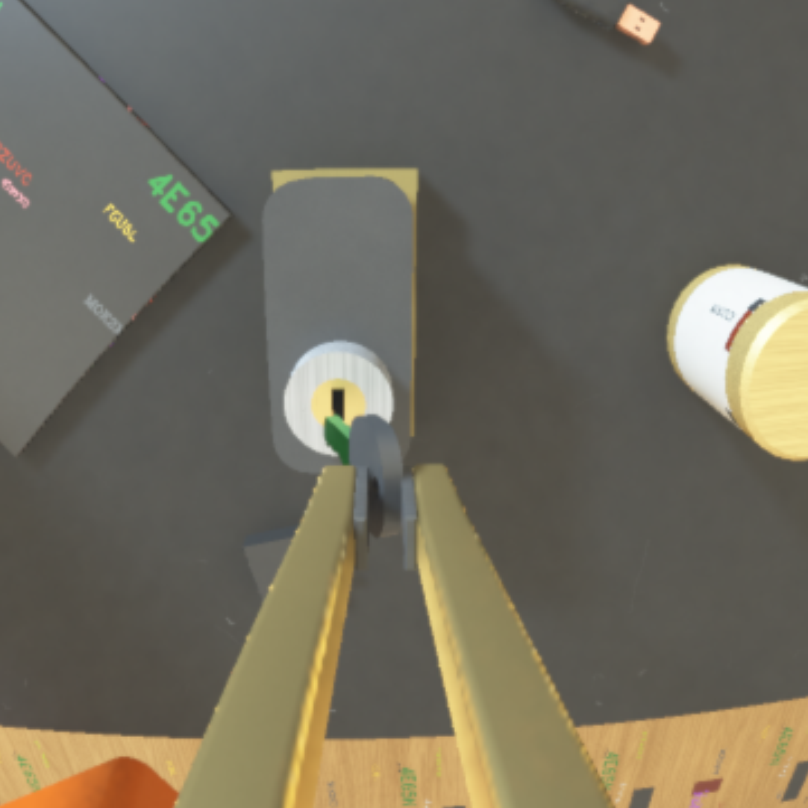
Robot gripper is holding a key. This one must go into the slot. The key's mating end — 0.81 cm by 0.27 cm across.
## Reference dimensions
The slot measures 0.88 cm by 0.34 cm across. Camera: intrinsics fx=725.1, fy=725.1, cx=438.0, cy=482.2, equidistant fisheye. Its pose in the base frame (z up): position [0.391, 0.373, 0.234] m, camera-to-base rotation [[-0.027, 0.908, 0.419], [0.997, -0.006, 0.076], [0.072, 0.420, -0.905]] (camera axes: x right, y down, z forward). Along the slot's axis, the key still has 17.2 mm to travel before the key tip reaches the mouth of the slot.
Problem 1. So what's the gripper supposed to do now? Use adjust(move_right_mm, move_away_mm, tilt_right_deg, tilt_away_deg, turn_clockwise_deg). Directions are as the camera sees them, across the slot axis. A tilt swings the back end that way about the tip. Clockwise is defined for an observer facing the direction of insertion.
adjust(1.2, -0.5, -17, 9, 0)
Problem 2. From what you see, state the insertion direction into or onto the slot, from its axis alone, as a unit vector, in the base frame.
[0.00, 0.00, -1.00]
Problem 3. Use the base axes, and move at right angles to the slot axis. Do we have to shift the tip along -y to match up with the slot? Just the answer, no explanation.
No
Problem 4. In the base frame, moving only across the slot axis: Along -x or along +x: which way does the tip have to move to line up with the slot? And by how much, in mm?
0 mm
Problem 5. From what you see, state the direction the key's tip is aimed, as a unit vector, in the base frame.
[0.10, -0.31, -0.94]
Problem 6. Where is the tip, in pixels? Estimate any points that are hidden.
(328,429)
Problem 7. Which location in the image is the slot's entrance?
(338,404)
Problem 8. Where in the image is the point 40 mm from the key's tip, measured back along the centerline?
(382,482)
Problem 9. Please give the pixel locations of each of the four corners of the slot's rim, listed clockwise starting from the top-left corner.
(331,388), (344,388), (345,421), (332,421)
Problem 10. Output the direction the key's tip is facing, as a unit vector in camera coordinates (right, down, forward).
[-0.38, -0.31, 0.87]
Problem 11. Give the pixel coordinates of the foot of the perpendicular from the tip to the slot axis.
(334,428)
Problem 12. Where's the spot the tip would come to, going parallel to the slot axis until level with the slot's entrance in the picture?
(333,406)
